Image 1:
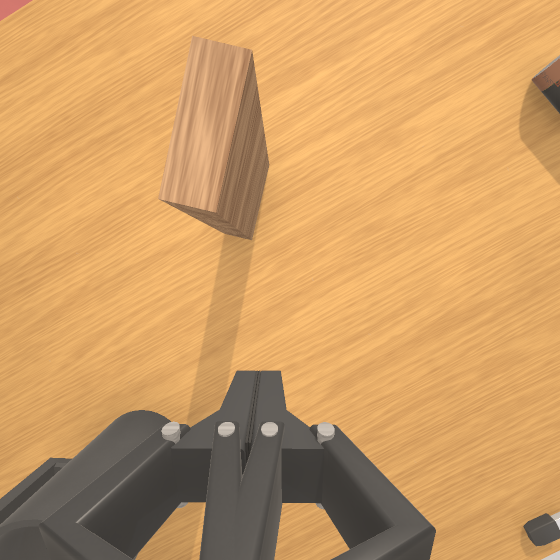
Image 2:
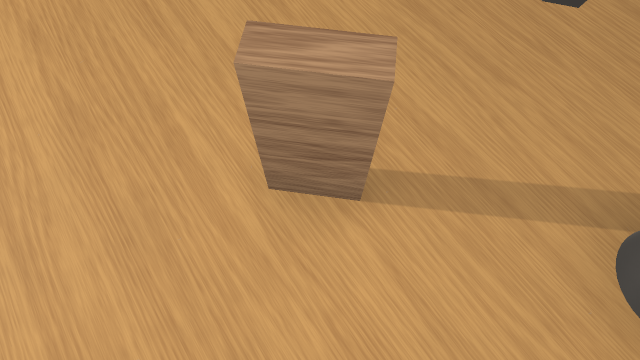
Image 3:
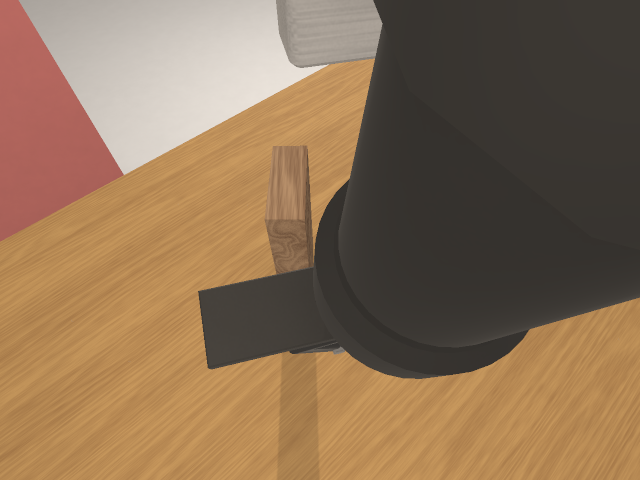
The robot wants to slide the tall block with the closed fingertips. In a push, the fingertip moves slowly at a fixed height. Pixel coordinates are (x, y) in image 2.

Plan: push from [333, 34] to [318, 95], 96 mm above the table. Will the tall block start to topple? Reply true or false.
true
